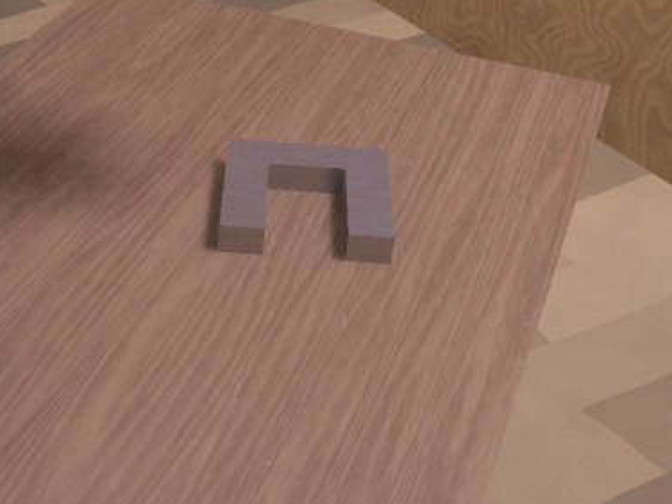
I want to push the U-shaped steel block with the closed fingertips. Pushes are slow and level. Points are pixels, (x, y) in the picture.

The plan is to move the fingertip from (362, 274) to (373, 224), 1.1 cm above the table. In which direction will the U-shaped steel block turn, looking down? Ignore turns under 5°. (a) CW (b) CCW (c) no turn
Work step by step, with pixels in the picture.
In the picture, it goes mostly up.
The center of mass is at (305, 191).
The push's line passes right of the center of mass.
Pushing up, right of the center of mass, turns it counterclockwise.
Answer: b
